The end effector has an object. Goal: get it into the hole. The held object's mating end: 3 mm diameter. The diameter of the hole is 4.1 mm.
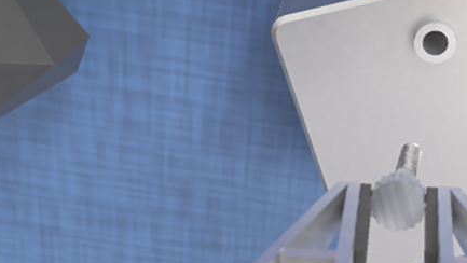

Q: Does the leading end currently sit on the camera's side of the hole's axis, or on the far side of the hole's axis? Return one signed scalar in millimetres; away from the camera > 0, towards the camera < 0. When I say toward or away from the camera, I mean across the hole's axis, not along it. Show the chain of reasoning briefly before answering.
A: Leading end at (411, 151), hole at (435, 43)
Gap along the axis ≈ 19.9 mm
Pushed straight in, it lands at (413, 91)
Its miss has a component of 48.1 px away from the camera
Scale that way ≈ 5.94 px/mm
Offset = 48.1 / 5.94 = 8.1 mm
So: +8.1
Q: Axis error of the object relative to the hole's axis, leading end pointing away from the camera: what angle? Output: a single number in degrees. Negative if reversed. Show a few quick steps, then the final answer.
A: If it were straight, the object would be seen about 29° from end-on
It's seen about 25° from end-on
Its tail end leans 29 - 25 = 4° towards the camera, so its leading end points away from the camera
So: +4
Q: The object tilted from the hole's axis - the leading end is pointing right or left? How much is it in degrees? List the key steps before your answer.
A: Leading end at (411, 151)
10 mm back along its center line: (403, 182)
If it were straight, that would be at (410, 188)
The difference has a component of 6.9 px left
At about 7.62 px/mm, that's 6.9 / 7.62 = 0.9 mm
Its tail end leans asin(0.9 / 10) = 5° that way, so its leading end points right
So: 5° right
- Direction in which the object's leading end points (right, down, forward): [0.11, -0.48, 0.87]
